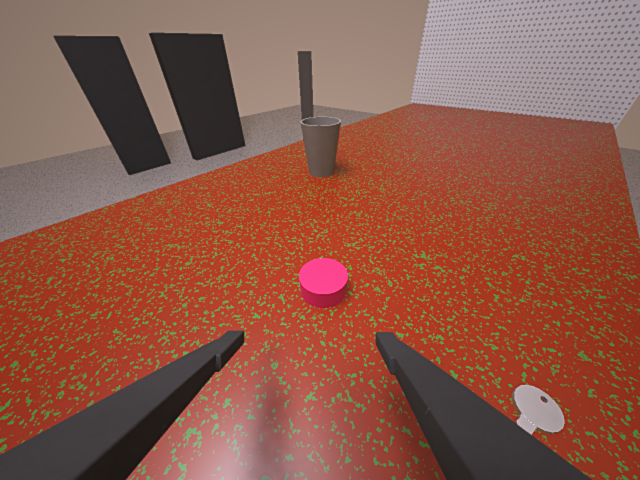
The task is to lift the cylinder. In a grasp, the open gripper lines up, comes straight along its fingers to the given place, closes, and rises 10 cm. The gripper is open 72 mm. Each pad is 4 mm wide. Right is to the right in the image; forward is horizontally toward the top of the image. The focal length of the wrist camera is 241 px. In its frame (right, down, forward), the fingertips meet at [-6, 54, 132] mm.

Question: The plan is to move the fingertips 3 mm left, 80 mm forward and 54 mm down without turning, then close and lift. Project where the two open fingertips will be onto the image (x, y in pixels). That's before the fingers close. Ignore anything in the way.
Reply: [274, 288] and [350, 289]

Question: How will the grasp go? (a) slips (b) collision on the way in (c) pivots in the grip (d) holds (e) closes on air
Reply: d

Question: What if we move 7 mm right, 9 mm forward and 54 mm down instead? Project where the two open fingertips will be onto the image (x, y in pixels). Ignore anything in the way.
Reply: [274, 364] and [374, 366]

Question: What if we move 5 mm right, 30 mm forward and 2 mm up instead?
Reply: [262, 291] and [374, 292]

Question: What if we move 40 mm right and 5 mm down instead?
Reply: [316, 340] and [445, 342]

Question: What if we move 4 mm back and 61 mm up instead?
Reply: [208, 261] and [397, 261]

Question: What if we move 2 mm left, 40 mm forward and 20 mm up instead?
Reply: [250, 261] and [364, 261]

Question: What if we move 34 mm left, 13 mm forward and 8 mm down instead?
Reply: [199, 324] and [314, 325]

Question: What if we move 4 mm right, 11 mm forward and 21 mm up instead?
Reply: [249, 297] and [384, 297]

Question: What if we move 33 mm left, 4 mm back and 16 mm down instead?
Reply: [192, 358] and [315, 360]
